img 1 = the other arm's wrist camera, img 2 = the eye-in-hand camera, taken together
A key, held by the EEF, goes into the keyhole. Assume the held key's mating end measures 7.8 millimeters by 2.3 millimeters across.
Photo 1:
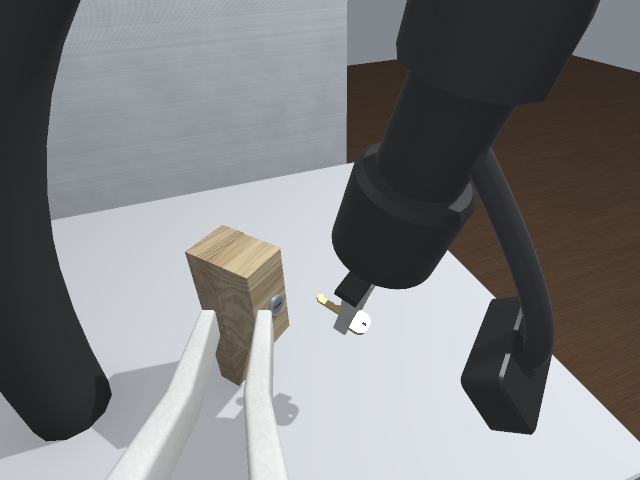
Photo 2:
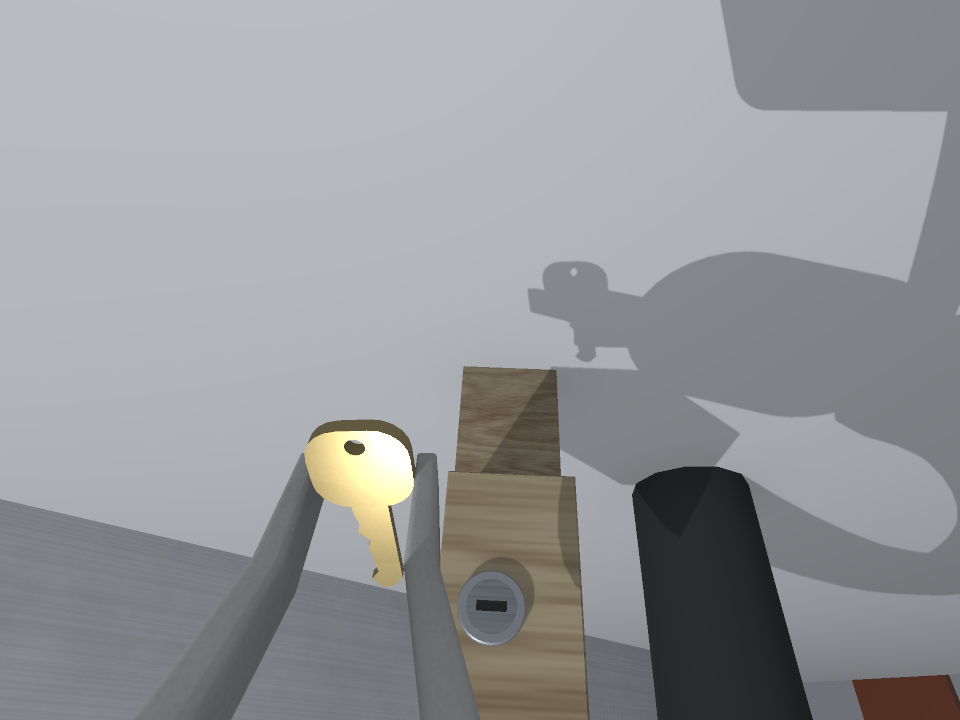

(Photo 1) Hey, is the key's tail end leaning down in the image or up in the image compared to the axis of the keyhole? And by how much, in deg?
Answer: down, 9°
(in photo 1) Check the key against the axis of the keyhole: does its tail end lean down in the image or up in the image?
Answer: down
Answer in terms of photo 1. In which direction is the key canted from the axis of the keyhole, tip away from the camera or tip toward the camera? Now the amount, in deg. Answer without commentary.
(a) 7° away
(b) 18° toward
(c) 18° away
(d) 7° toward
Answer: b
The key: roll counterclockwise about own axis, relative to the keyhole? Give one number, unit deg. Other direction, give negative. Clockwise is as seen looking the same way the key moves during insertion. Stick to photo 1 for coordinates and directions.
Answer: 3
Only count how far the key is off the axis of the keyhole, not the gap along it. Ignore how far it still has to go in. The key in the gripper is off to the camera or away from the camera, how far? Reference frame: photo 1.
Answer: Away from the camera, 14.7 mm.
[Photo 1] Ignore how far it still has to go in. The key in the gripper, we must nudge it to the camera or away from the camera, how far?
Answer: To the camera, 14.7 mm.
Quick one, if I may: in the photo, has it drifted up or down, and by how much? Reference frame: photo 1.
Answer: Up, 19.8 mm
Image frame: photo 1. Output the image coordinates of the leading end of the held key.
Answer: (317, 295)
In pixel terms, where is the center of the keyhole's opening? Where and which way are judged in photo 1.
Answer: (277, 305)
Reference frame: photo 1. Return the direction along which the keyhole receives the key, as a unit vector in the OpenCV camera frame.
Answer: [-0.85, -0.29, 0.44]
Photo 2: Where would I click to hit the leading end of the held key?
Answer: (388, 581)
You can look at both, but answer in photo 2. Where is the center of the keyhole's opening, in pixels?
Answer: (491, 605)
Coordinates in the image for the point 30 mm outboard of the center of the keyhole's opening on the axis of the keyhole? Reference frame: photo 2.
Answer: (493, 575)
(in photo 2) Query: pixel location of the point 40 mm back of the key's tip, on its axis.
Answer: (359, 457)
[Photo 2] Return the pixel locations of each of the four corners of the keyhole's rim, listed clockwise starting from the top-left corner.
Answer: (476, 599), (506, 601), (506, 612), (475, 610)
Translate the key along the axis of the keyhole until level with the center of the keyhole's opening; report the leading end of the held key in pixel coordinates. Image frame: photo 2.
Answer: (399, 603)
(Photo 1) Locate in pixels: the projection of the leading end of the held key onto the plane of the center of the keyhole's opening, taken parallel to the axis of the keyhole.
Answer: (295, 286)
